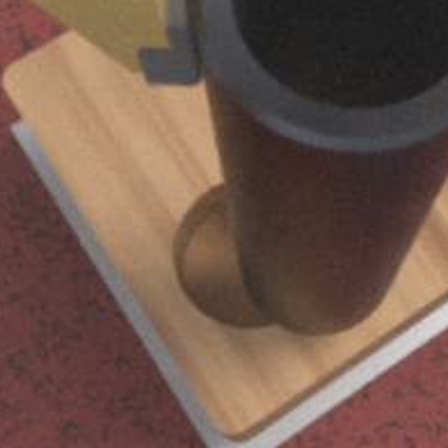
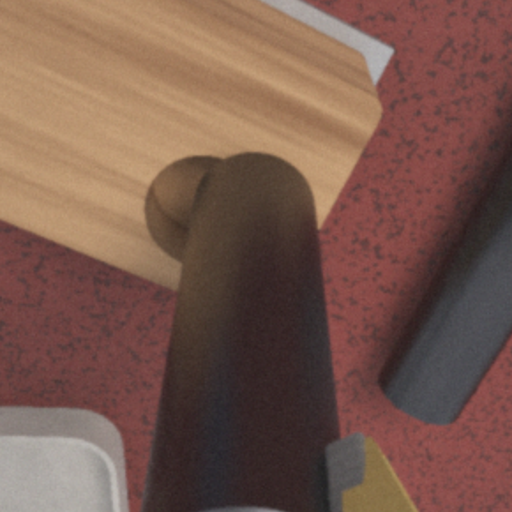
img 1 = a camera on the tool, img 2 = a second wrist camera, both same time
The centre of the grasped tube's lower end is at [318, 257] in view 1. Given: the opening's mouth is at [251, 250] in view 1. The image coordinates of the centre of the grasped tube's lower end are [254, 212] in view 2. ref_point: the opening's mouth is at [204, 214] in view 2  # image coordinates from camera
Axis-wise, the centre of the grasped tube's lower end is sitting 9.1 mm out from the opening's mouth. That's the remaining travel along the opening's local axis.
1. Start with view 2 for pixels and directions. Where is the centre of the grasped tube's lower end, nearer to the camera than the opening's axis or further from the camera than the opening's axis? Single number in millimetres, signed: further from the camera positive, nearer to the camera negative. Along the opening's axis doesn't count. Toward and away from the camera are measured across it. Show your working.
Leading end at [254, 212], opening at [204, 214]
Gap along the axis ≈ 9.1 mm
Pushed straight in, it lands at [254, 198]
Its miss has a component of 20.5 px nearer to the camera
Scale that way ≈ 3.38 px/mm
Offset = 20.5 / 3.38 = 6.1 mm
So: -6.1

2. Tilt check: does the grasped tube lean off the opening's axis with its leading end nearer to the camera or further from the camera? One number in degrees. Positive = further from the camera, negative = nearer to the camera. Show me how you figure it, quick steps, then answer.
Leading end at [254, 212]
50 mm back along its center line: [251, 305]
If it were straight, that would be at [251, 305]
The difference has a component of 0.0 px further from the camera
At about 3.95 px/mm, that's 0.0 / 3.95 = 0.0 mm
Its back end leans asin(0.0 / 50) = 0° that way
So: 0

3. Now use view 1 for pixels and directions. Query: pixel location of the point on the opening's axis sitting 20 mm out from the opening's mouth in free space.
[248, 230]

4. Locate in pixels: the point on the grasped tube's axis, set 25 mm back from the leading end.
[321, 231]

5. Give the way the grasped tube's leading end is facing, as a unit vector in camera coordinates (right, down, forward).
[-0.07, 0.33, 0.94]

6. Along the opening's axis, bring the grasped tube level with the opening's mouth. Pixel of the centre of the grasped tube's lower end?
[316, 265]

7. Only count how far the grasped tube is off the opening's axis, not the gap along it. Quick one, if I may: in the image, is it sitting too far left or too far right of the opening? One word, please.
right
